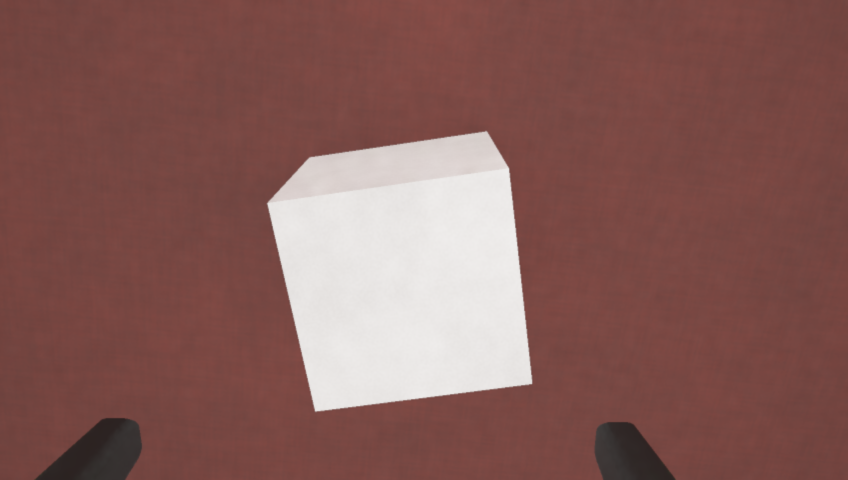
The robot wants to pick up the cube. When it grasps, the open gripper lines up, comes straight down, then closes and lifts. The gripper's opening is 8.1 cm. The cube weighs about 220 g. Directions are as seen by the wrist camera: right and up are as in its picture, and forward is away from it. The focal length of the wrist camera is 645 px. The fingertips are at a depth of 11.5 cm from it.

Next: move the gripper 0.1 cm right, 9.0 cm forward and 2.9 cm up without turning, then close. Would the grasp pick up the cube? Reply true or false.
true

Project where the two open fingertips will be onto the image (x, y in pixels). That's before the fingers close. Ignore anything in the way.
[269, 260] and [524, 262]

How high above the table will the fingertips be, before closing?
3.1 cm
